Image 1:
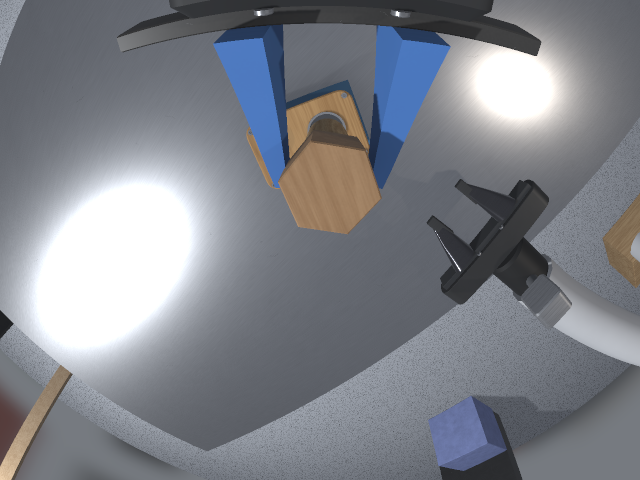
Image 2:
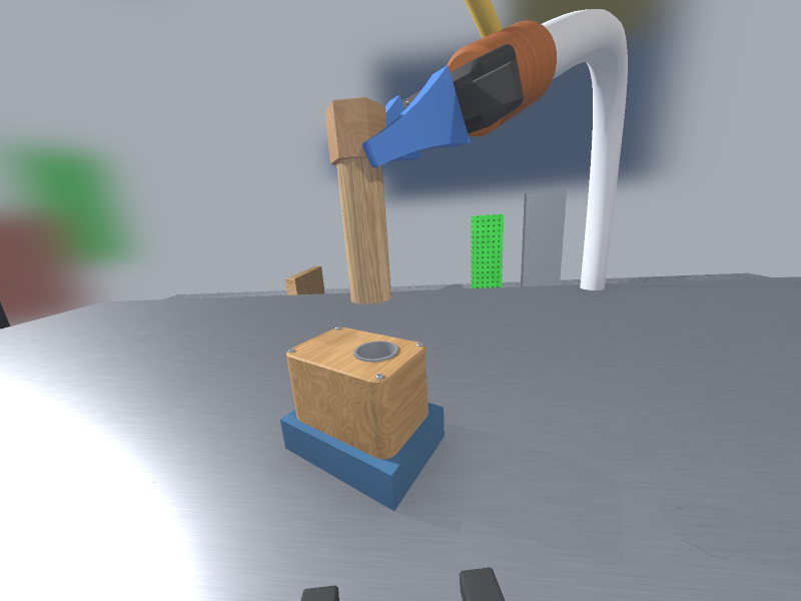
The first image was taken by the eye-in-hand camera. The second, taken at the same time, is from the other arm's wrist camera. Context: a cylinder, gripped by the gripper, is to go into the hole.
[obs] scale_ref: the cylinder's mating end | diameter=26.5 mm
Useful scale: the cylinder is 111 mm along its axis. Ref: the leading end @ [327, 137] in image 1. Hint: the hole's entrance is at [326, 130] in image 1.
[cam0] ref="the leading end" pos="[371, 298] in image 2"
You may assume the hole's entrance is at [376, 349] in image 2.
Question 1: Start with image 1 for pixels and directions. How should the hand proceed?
It's lined up and straight, so push it straight in.
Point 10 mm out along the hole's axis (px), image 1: [326, 132]
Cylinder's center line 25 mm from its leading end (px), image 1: [327, 144]
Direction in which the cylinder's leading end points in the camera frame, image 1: [0.01, -0.47, 0.88]
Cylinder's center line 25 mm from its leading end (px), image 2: [368, 260]
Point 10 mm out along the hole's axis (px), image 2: [374, 336]
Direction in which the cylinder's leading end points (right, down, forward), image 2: [0.06, 0.97, 0.25]
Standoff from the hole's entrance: 36.8 mm
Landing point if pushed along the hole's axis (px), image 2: [376, 349]
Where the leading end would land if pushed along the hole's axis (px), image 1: [326, 130]
